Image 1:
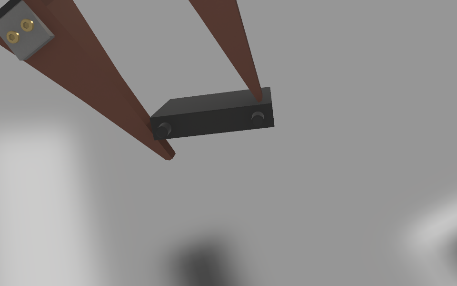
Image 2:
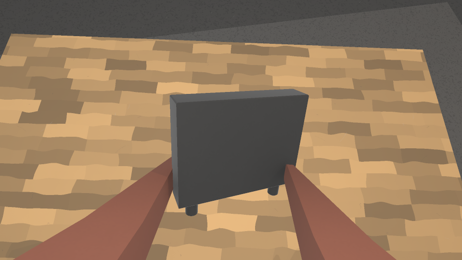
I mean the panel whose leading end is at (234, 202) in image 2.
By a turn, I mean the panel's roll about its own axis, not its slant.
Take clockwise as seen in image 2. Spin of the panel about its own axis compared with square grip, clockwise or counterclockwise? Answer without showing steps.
Counterclockwise
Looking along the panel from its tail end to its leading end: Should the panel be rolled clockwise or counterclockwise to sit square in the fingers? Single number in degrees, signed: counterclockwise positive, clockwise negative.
-27
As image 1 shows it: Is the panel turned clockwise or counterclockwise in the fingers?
Clockwise
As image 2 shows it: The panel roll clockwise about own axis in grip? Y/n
No
